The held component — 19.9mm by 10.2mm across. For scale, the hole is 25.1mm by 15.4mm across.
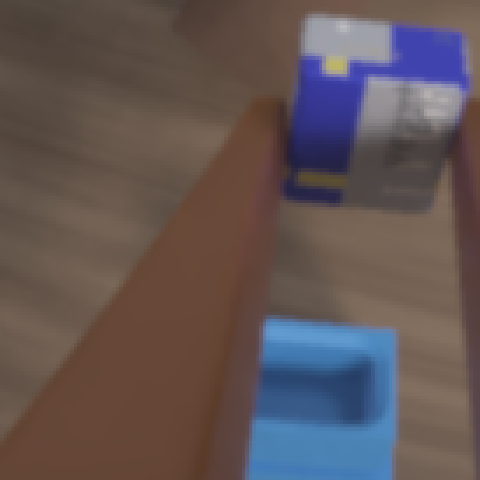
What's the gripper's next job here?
It's lined up and straight, so push it straight in.

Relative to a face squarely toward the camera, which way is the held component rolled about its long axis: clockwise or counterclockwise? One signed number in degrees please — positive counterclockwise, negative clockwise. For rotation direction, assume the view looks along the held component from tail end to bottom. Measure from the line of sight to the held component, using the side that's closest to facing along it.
9

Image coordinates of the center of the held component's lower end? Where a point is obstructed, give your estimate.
(356, 180)

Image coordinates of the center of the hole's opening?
(304, 376)

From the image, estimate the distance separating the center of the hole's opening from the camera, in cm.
19.2 cm

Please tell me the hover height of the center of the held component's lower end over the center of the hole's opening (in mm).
56

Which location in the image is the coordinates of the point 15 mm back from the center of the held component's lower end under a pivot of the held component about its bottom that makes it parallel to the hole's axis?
(373, 107)

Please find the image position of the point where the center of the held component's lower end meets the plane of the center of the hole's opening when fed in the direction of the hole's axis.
(311, 370)
